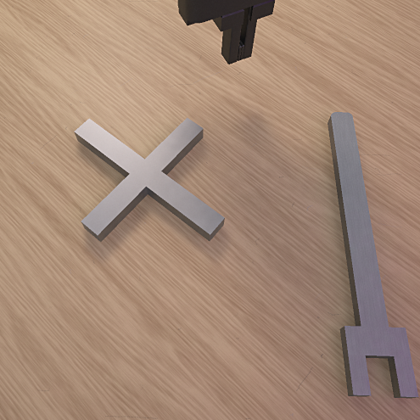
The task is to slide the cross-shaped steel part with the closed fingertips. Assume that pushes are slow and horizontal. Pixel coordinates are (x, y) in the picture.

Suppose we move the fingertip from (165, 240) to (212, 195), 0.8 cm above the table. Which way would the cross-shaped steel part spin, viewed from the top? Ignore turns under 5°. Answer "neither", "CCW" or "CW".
CCW
